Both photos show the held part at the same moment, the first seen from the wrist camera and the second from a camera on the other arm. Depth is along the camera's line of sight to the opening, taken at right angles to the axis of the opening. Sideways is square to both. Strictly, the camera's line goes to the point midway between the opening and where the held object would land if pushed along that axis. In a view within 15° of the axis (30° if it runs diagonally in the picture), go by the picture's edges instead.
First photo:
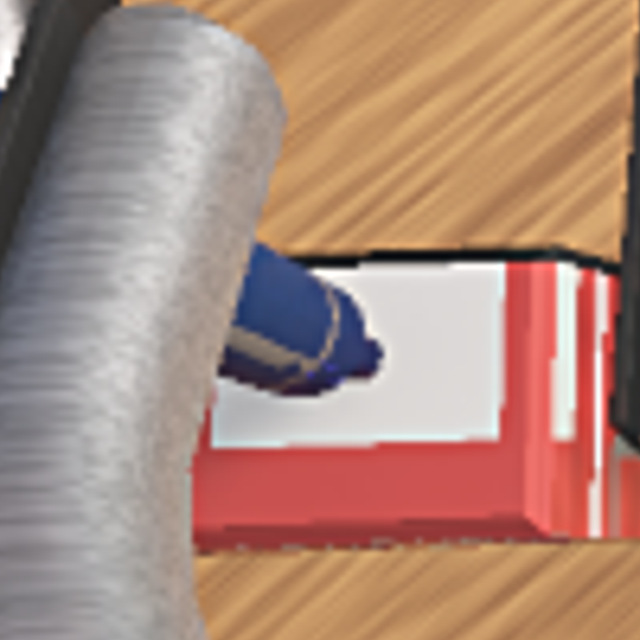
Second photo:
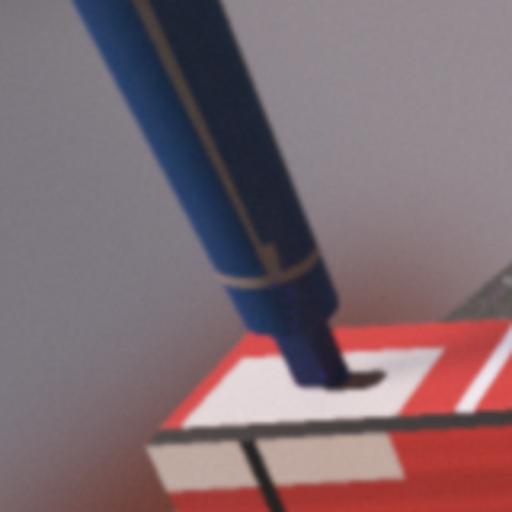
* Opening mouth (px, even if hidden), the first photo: (309,362)
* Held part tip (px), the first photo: (347,358)
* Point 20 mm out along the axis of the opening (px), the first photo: (146,339)
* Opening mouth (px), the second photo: (354,380)
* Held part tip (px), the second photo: (323,379)
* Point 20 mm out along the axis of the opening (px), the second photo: (247,108)
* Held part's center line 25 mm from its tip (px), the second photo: (170,46)
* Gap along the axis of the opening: 0 mm
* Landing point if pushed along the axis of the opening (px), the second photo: (325,383)
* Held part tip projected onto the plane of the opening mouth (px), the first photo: (350,359)
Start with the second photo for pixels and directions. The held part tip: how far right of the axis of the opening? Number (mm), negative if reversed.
-2
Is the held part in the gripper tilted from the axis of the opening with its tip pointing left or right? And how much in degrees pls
Right, 2.1°
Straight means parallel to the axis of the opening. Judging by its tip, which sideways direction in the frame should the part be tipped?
Left
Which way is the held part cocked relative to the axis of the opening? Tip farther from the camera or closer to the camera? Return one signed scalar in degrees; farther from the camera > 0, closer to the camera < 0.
+5.9
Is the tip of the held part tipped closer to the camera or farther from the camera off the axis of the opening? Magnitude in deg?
Farther, 5.9°
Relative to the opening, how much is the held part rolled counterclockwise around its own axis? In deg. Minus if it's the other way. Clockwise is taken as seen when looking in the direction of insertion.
-6.4
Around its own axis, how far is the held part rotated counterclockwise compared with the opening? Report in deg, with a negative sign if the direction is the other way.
-6.4
